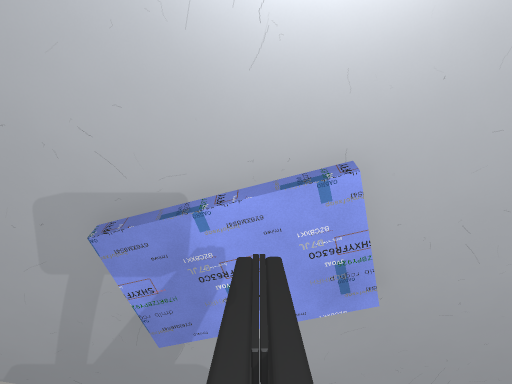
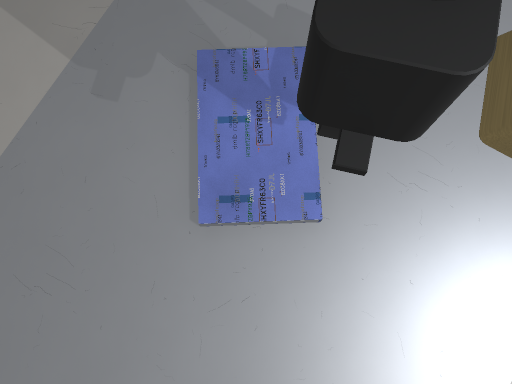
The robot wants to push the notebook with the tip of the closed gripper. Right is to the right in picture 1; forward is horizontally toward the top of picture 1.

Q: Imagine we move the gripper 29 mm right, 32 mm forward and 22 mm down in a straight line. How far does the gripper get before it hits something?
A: All the way
